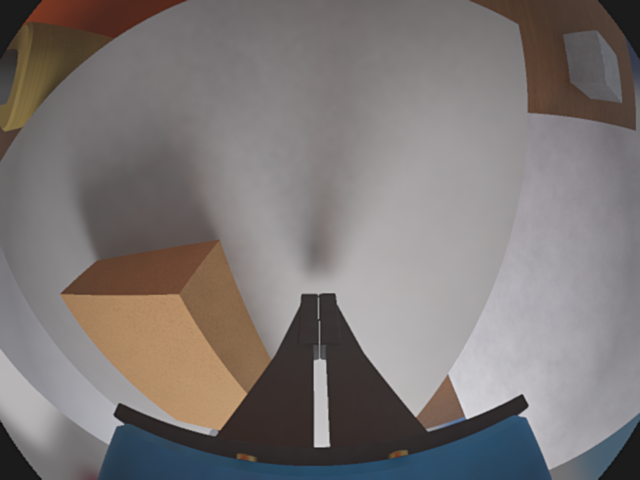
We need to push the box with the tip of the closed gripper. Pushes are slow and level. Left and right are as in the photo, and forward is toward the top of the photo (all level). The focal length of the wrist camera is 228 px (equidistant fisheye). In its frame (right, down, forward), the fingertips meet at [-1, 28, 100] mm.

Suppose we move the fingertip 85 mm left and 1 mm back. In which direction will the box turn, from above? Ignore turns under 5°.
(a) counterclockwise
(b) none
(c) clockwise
a

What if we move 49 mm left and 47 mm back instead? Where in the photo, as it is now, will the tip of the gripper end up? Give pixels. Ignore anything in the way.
[237, 355]
